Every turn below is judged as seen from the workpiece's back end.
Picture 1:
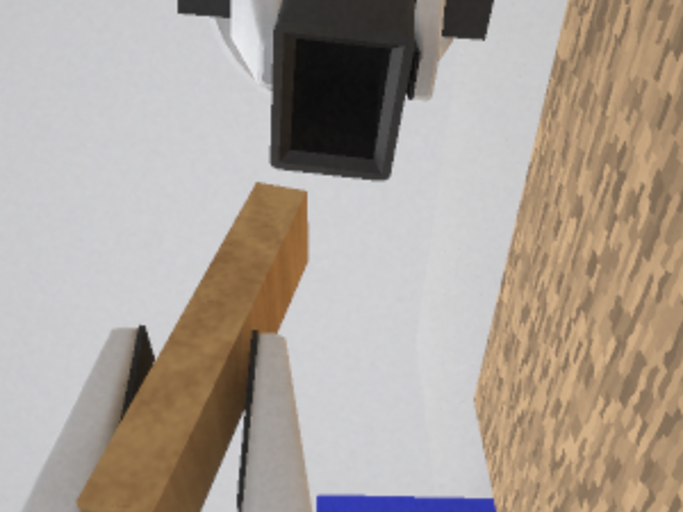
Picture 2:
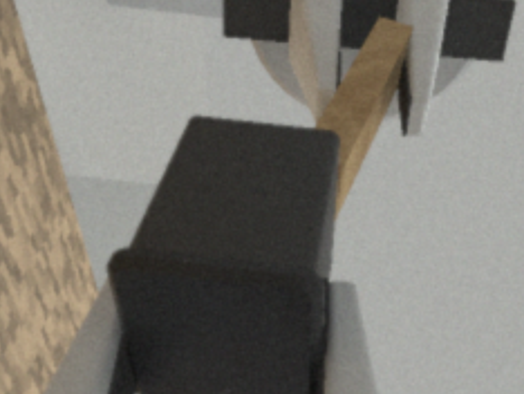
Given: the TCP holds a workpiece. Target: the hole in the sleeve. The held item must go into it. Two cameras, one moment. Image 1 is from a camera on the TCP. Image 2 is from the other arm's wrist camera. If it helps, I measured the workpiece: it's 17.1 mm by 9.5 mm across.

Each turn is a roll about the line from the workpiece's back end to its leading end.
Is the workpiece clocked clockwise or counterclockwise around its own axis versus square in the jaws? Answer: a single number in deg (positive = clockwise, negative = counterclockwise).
-3
